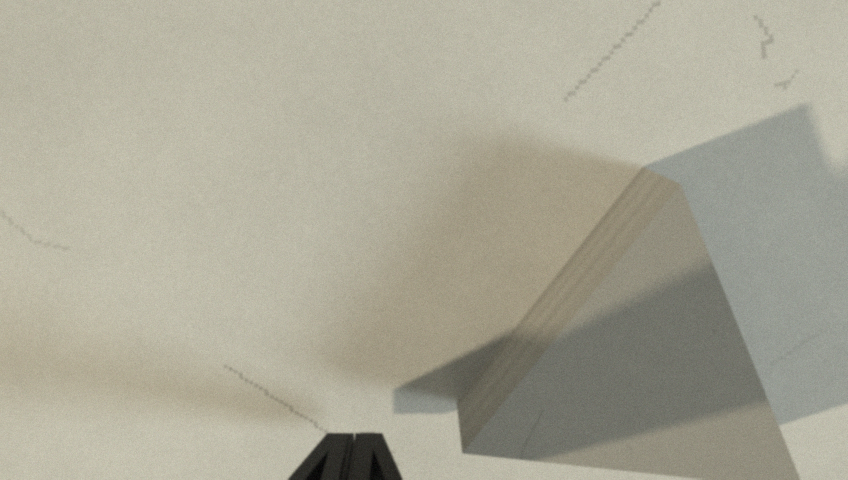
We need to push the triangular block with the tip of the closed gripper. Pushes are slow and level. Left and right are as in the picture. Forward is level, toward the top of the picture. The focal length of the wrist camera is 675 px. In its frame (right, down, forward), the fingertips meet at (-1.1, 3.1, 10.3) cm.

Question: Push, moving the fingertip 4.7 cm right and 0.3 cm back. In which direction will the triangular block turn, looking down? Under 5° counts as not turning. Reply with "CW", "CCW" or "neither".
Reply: neither

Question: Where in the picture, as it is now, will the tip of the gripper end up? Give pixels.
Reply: (658, 464)
